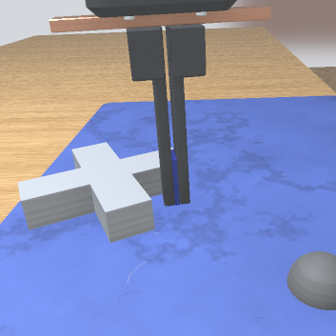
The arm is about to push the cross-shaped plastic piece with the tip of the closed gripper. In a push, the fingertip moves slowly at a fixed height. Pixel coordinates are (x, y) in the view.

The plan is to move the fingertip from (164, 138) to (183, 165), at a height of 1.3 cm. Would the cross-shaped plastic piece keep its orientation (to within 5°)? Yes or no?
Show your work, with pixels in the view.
In the view, it goes mostly down.
The center of mass is at (108, 184).
The push's line passes right of the center of mass.
Pushing down, right of the center of mass, turns it clockwise.
Answer: No
